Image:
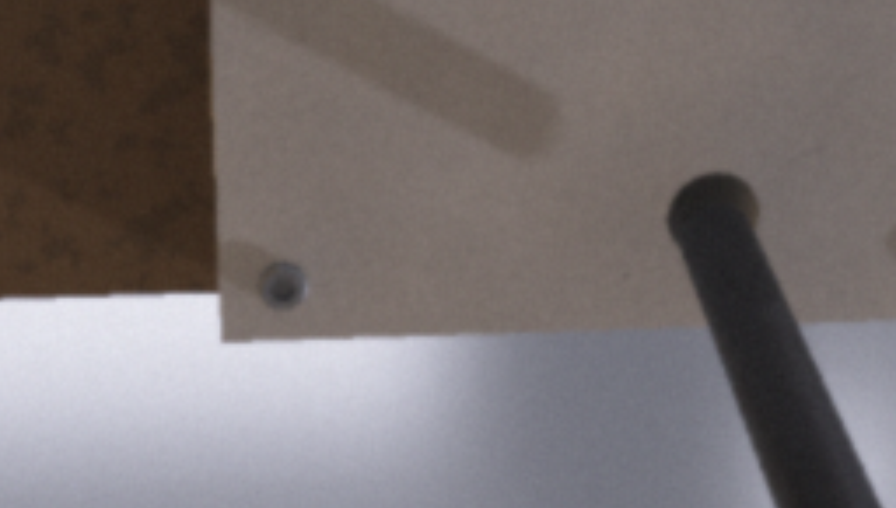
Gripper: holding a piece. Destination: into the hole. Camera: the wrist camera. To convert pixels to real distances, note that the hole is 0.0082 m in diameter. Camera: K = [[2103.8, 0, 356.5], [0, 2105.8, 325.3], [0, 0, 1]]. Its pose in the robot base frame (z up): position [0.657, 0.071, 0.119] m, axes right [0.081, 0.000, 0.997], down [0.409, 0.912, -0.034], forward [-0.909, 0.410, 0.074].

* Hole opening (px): (713, 216)
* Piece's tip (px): (716, 238)
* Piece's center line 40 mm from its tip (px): (807, 458)
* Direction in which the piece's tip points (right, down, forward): [0.00, -0.41, 0.91]
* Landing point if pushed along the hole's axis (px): (703, 217)
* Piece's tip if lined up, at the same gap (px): (726, 236)
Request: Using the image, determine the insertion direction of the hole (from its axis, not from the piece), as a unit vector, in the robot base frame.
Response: [-1.00, 0.00, 0.00]
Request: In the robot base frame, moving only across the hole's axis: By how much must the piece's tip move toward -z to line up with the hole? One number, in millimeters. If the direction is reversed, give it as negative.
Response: -1
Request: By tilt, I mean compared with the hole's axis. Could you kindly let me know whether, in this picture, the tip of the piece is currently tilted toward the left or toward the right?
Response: The tip is tilted toward the right.
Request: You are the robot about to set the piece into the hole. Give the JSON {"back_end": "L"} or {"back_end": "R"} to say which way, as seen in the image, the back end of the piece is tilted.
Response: {"back_end": "L"}
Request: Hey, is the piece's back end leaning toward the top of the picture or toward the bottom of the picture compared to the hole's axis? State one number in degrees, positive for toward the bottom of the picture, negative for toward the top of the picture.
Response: 0
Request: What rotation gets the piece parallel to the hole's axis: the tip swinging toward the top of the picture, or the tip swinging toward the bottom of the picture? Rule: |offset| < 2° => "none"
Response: none
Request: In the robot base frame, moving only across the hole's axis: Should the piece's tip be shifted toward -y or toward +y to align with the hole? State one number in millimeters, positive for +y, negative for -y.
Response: 0
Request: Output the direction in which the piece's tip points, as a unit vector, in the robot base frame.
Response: [-1.00, 0.00, 0.08]
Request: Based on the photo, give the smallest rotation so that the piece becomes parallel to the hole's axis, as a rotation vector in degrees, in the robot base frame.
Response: [0, -5, 0]
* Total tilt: 5°
